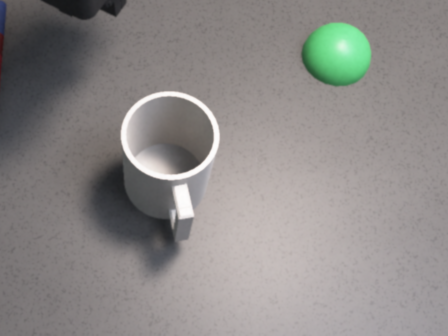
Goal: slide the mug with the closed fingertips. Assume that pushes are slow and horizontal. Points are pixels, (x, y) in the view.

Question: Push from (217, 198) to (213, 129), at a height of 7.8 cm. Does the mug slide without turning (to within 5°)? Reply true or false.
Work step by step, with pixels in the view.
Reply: In the view, it goes mostly up.
The center of mass is at (168, 168). Projected to the push's height, it's at (170, 150).
The push's line passes right of the center of mass.
Pushing up, right of the center of mass, turns it counterclockwise.
Answer: false
